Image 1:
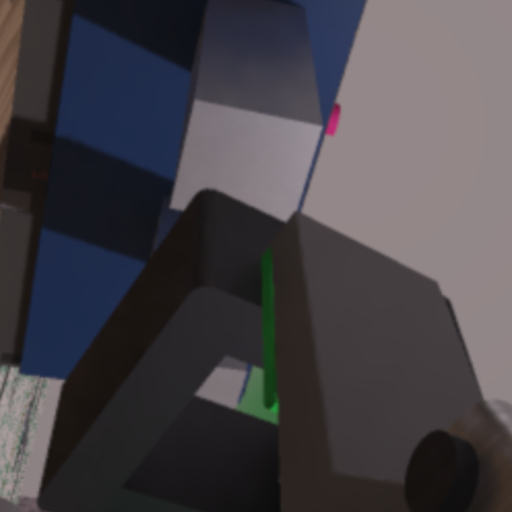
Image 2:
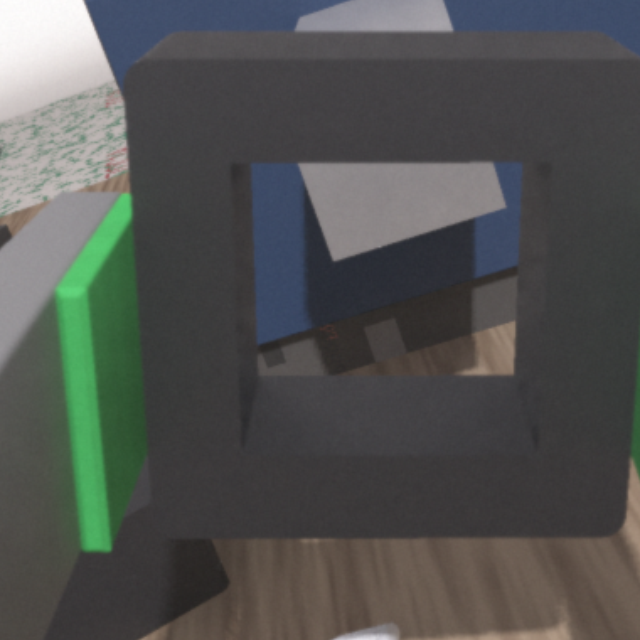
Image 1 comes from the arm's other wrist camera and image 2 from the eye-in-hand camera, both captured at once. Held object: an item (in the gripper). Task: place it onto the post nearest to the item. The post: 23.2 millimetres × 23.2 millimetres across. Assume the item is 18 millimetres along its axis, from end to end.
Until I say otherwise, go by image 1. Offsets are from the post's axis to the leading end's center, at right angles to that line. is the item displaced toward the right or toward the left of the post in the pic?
toward the right

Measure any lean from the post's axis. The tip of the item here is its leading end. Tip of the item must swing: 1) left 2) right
2

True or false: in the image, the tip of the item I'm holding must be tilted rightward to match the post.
True

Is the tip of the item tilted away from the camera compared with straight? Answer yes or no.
no

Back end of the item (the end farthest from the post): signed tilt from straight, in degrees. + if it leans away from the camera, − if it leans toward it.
1.9°

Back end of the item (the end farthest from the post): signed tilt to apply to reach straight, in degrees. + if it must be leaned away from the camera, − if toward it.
-1.9°

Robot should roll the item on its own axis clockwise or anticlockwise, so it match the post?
anticlockwise

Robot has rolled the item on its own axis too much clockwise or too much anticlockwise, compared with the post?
clockwise
